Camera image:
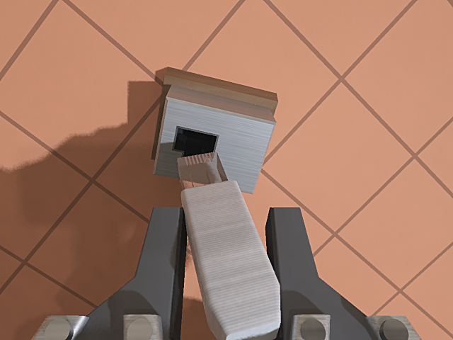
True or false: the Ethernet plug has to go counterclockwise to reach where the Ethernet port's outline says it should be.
False.

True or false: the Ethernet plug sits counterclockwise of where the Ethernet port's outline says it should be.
True.

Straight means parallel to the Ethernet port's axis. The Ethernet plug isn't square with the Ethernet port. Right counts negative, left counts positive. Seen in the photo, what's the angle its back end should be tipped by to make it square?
15°

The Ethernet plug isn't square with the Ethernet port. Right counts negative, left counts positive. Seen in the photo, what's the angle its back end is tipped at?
-15°

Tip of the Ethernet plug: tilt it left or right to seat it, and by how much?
Right by 15°

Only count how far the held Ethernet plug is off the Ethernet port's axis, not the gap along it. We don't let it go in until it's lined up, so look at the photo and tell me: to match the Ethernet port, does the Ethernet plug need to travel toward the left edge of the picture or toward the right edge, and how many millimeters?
Toward the left edge, 1.2 mm

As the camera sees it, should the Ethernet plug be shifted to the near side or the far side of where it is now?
the near side

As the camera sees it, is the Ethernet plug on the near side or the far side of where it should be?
the far side

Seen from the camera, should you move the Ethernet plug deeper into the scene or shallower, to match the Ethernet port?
Shallower

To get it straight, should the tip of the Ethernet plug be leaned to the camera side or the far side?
Lean it 15° to the far side.
